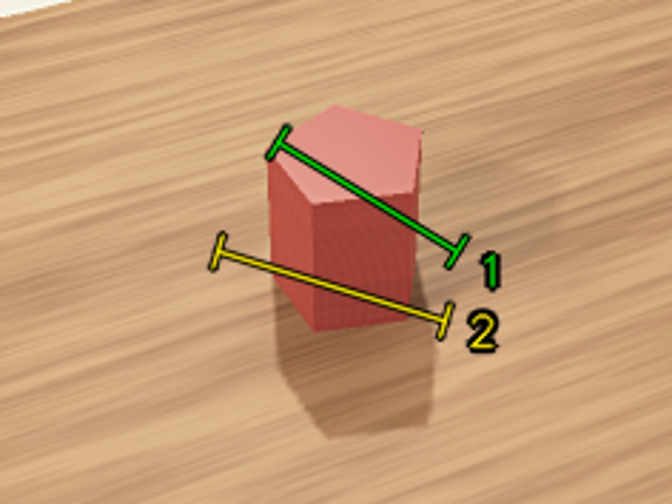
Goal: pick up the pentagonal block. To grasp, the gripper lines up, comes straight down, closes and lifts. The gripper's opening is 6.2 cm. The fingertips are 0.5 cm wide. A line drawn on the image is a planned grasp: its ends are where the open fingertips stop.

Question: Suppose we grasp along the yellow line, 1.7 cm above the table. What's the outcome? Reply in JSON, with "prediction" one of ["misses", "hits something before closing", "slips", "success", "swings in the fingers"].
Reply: {"prediction": "slips"}
